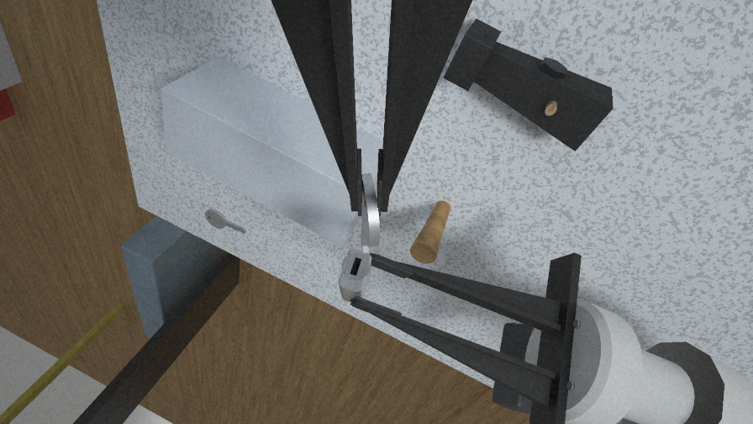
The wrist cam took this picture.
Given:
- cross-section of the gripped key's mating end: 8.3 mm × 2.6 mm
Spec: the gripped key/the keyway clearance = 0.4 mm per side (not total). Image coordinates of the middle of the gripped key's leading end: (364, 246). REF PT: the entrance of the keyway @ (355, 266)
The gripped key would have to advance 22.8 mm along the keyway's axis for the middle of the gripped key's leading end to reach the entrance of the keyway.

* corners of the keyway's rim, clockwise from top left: (355, 257), (361, 258), (356, 275), (349, 273)
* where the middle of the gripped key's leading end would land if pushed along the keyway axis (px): (364, 261)
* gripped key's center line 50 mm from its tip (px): (370, 198)
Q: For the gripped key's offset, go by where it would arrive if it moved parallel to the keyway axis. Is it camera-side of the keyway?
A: No.
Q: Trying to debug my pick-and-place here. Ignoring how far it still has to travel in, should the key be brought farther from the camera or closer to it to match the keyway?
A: Closer
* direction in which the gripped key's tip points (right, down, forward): [-0.07, 0.40, 0.91]
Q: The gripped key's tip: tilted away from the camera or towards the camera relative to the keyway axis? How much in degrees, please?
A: away, 1°
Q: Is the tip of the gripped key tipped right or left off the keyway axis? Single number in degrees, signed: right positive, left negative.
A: -3
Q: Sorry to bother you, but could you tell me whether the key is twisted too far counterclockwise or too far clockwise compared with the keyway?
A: Counterclockwise
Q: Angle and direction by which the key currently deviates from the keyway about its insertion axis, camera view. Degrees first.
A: 25° counterclockwise
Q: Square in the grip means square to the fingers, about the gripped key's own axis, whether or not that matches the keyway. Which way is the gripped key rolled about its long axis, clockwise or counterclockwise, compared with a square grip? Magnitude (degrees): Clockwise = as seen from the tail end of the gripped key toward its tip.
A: counterclockwise, 9°
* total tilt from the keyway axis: 3°
